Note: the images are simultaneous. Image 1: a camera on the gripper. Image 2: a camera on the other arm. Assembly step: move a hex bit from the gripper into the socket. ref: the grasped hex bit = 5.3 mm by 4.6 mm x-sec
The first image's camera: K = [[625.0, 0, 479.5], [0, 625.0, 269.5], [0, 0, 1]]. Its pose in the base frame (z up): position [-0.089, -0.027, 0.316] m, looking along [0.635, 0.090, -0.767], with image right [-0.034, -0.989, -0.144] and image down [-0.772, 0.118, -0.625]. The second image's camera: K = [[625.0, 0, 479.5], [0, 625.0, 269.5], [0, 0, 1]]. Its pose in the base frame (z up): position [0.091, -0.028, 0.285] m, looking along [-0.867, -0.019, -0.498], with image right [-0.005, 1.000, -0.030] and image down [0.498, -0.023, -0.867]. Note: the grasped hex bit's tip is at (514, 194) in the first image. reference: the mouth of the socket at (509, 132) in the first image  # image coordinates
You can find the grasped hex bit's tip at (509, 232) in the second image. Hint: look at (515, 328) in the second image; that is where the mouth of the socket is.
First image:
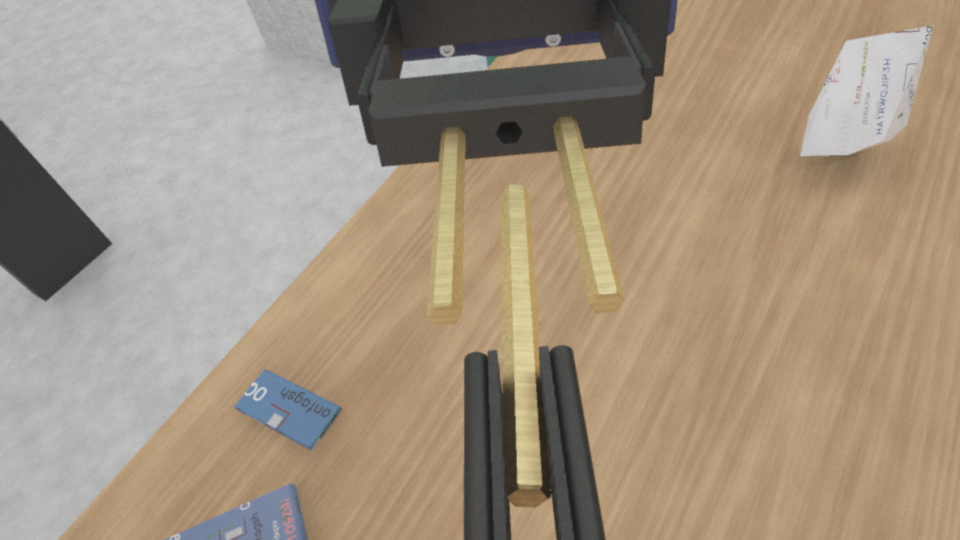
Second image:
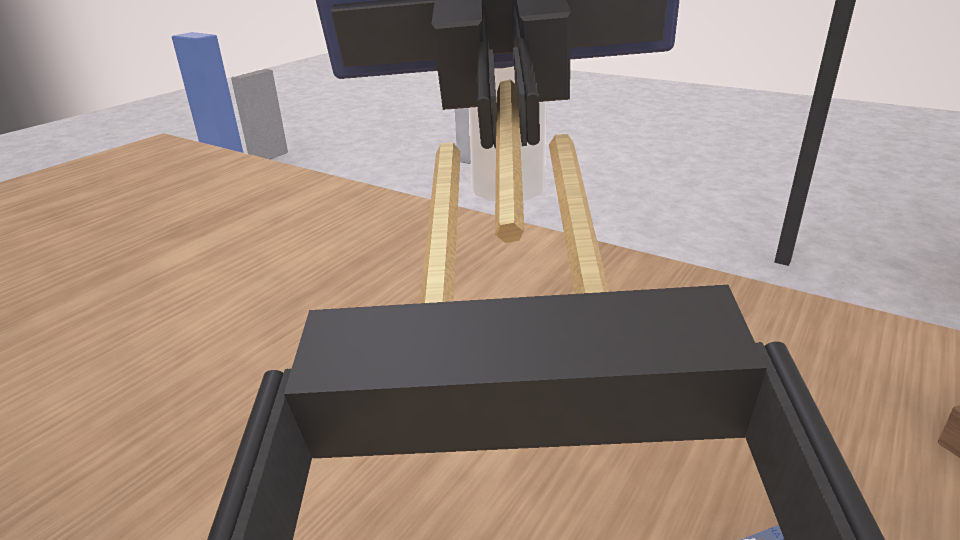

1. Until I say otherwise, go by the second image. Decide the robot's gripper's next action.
Roll the hex bit 9° counterclockwise, as seen from its back end. Then push it straight in.
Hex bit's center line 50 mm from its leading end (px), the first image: (524, 425)
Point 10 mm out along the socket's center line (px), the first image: (511, 157)
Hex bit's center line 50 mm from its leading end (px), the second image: (507, 105)
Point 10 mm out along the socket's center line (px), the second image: (512, 282)
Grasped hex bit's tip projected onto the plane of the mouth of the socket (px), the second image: (515, 328)
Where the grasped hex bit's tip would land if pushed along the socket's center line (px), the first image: (509, 132)
